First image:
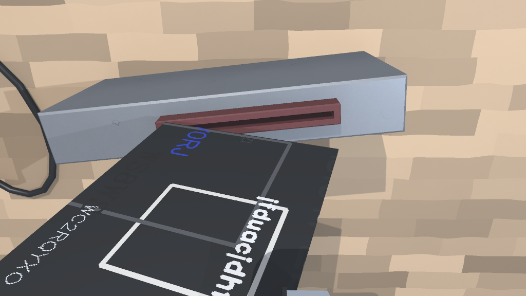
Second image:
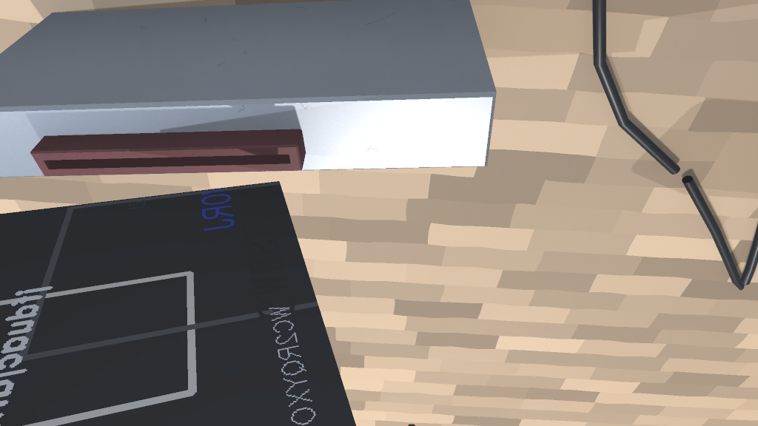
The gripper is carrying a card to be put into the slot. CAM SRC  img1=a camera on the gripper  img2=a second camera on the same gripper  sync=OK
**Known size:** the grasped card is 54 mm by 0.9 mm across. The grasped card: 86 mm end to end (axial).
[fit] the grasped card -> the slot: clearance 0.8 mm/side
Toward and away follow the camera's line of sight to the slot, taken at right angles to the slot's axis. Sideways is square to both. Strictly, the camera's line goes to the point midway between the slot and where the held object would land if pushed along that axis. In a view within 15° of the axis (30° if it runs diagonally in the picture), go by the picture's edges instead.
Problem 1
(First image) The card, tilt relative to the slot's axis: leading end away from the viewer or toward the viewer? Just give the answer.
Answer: toward

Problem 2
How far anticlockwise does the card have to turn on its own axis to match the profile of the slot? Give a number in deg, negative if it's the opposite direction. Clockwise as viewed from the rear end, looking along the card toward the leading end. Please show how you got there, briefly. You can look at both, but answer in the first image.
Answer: Across its leading end, its midline runs from (169, 123) to (333, 149)
Matched to the slot, that would run from (171, 131) to (333, 140)
So it's rolled about 6° clockwise
Answer: 6

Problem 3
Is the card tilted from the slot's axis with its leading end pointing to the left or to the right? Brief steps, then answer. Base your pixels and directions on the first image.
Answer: Leading end at (245, 135)
50 mm back along its center line: (144, 269)
If it were straight, that would be at (228, 245)
The difference has a component of 84.0 px to the left
At about 5.86 px/mm, that's 84.0 / 5.86 = 14.3 mm
Its rear end leans asin(14.3 / 50) = 17° that way, so its leading end points to the right
Answer: right

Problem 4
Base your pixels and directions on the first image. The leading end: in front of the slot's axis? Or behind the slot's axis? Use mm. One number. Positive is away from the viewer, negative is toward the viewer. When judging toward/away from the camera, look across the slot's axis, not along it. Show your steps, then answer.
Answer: The first image: leading end at (245, 135), slot at (247, 123)
The second image: leading end at (147, 198), slot at (166, 162)
Let g be the gap along the axis, d the offset away from the first image's camera, and s the offset to the right in the first image
s ≈ -0.1 mm
In the first image it looks 3.6 mm out along the axis: 0.33 g + 0.94 d = 3.6
In the second image it looks 8.3 mm out along the axis: 0.69 g - 0.67 d + 0.29 s = 8.3
Solving: g = 11.8 mm, d = -0.3 mm
Answer: -0.3

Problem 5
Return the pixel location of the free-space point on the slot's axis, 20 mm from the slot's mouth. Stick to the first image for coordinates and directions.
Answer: (243, 147)

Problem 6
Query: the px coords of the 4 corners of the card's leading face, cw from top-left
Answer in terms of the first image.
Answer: (169, 122), (333, 147), (333, 150), (169, 124)

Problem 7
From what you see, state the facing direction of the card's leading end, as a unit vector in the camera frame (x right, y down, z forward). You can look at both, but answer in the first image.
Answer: [0.33, -0.51, 0.79]

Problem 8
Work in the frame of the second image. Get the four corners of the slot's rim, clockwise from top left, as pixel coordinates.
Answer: (43, 160), (288, 154), (290, 163), (48, 169)

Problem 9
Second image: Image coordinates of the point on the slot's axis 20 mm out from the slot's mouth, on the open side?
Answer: (132, 224)

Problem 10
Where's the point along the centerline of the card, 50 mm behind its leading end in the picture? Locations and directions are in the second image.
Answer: (127, 397)

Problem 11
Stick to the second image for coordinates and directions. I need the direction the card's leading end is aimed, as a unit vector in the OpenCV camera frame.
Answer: [-0.30, -0.53, 0.80]

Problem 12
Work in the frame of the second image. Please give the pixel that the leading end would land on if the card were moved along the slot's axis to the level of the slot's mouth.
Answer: (166, 163)

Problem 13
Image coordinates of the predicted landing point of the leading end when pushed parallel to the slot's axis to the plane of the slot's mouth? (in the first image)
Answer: (247, 122)
